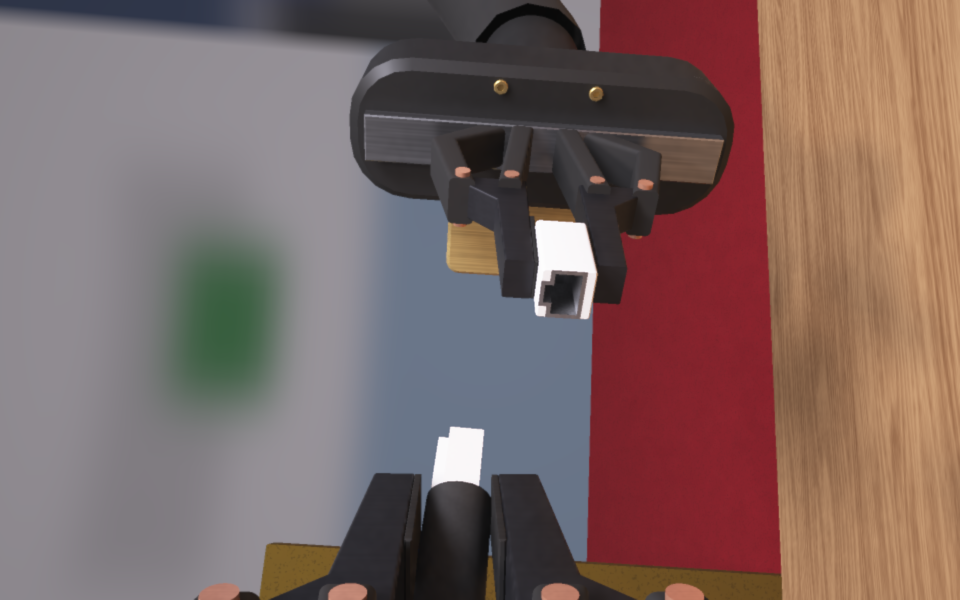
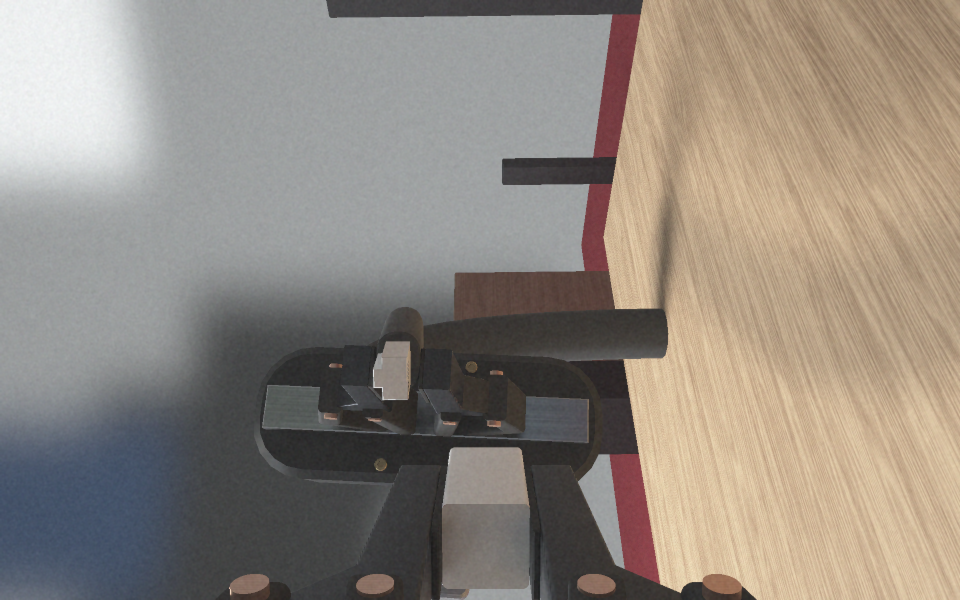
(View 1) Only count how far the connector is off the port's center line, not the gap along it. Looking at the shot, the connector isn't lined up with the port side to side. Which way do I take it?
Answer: Right
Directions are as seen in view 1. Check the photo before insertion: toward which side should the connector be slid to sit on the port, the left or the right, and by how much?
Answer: The right, 24.4 mm
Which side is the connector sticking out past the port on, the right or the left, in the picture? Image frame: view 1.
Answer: left
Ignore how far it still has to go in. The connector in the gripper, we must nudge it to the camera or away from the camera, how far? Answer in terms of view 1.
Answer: To the camera, 5.2 mm.
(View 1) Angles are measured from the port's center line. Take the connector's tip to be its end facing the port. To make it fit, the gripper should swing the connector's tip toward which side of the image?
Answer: Left
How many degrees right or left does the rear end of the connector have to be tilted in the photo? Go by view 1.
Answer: 4° right.
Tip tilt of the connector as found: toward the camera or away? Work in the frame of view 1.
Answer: As found, the tip is tilted 3° toward the camera.
